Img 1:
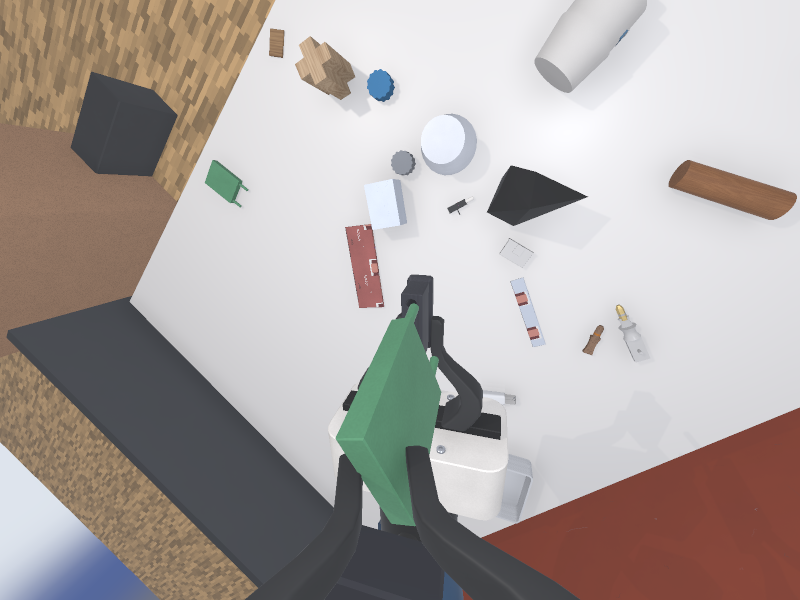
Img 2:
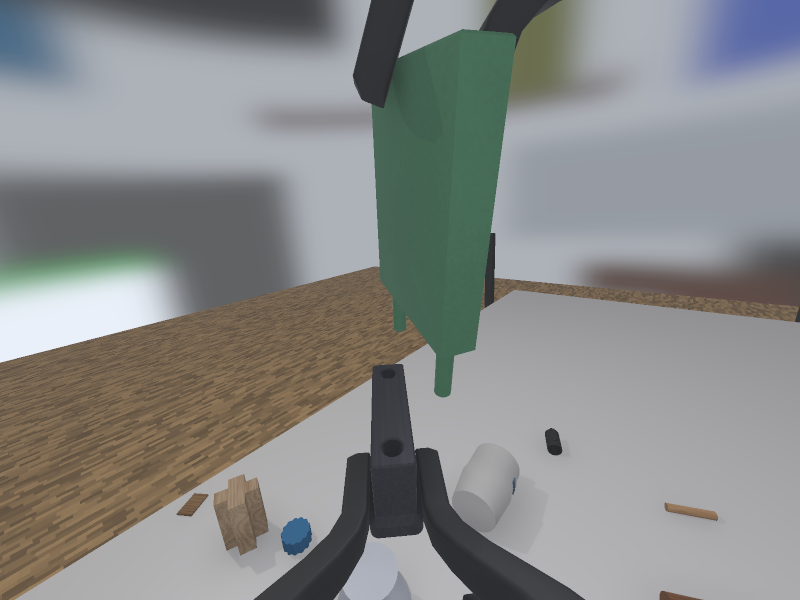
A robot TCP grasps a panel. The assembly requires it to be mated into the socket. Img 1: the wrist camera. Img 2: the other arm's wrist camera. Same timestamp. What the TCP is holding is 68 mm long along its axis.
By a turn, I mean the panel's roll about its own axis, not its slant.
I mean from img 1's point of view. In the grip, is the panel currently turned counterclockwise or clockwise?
Counterclockwise
